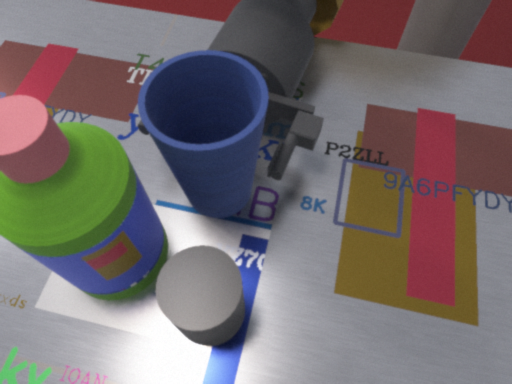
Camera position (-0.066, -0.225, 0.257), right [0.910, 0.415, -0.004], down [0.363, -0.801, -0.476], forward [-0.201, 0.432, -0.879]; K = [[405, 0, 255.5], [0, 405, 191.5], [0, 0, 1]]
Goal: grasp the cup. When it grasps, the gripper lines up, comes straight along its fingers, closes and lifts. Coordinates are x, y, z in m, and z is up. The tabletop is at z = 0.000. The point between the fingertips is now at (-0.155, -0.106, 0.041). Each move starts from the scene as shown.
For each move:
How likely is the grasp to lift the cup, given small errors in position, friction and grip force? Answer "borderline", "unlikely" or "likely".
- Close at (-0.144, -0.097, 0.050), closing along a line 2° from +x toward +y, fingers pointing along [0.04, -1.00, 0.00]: borderline
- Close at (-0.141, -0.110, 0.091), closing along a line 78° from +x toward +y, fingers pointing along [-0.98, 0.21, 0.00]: likely
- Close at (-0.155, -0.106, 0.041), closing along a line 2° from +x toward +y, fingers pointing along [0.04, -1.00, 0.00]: likely
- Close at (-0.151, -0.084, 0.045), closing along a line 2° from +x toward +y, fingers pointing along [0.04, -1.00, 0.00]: unlikely
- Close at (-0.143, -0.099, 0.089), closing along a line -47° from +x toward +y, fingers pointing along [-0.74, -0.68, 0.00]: likely
